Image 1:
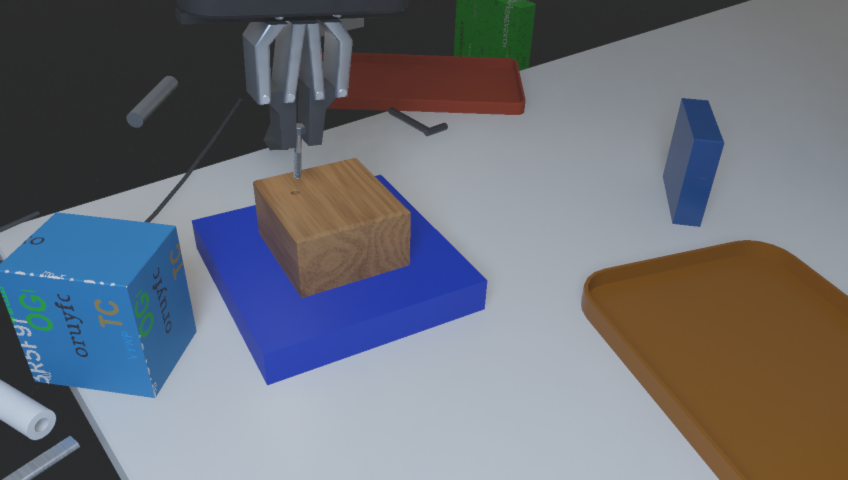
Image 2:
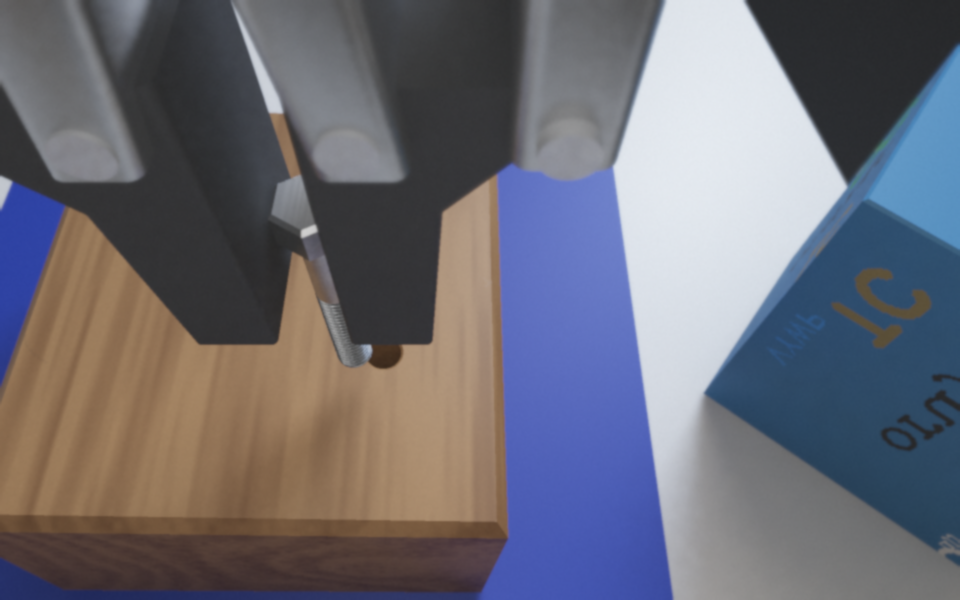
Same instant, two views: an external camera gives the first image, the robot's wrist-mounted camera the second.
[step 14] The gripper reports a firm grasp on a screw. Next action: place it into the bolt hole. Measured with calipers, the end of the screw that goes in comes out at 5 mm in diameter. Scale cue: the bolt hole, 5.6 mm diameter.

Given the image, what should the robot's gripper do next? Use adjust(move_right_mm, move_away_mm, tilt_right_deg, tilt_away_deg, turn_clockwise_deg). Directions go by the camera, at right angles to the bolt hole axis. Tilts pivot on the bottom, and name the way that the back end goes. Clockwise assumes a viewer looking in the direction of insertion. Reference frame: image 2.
adjust(4.2, 4.0, 5, 0, 0)
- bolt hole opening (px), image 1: (295,192)
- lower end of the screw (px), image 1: (297,176)
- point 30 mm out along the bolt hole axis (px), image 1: (291,150)
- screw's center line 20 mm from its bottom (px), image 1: (297,148)
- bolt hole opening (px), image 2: (383,352)
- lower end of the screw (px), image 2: (354,353)
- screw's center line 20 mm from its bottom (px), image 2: (331,278)
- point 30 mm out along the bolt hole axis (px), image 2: (379,239)
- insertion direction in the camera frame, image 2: [-0.09, 0.53, 0.85]
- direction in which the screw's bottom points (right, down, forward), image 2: [0.00, 0.52, 0.85]
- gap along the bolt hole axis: 8 mm
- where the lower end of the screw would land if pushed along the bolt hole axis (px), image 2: (357,377)
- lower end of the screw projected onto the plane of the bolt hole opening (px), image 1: (298,187)
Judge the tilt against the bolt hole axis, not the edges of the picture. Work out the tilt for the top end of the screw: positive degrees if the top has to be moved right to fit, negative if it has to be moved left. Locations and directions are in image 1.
-5°
